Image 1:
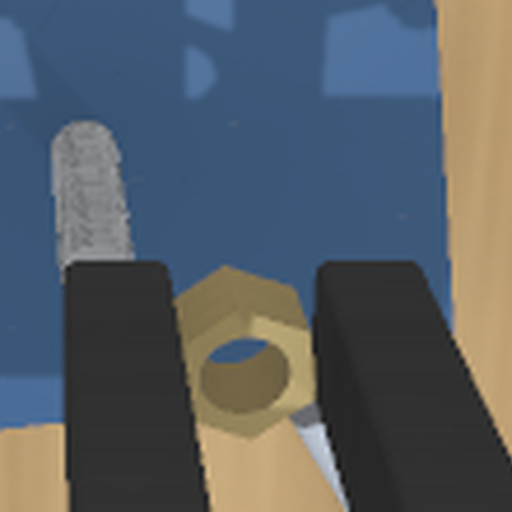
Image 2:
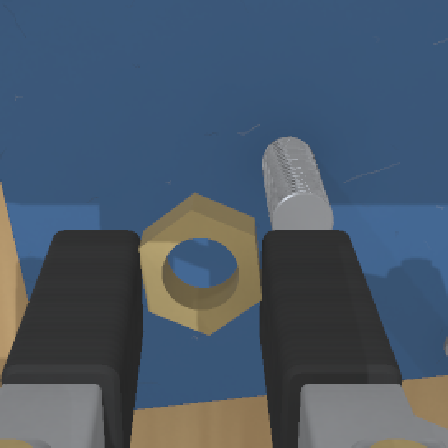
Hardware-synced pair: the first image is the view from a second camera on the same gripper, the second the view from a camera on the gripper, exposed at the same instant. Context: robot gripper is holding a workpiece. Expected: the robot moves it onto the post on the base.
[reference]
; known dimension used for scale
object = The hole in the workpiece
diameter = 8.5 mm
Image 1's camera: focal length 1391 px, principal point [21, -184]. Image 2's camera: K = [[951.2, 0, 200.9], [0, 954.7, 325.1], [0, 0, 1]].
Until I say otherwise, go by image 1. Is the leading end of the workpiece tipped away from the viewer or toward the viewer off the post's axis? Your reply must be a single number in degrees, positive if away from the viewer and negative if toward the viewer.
-2
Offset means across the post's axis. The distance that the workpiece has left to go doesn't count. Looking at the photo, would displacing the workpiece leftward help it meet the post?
Yes
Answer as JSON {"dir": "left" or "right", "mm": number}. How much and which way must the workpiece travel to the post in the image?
{"dir": "left", "mm": 12.2}
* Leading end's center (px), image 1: [230, 327]
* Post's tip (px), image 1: [98, 278]
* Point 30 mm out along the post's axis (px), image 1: [122, 497]
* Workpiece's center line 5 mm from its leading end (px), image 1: [241, 362]
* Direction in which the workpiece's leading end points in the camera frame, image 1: [-0.05, -0.31, 0.95]
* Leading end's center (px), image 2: [203, 253]
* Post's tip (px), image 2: [302, 222]
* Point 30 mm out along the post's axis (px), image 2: [328, 329]
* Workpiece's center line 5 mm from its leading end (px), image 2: [201, 268]
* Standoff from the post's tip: 0.0089 m
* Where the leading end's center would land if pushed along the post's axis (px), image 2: [204, 226]
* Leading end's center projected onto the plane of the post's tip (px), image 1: [217, 272]
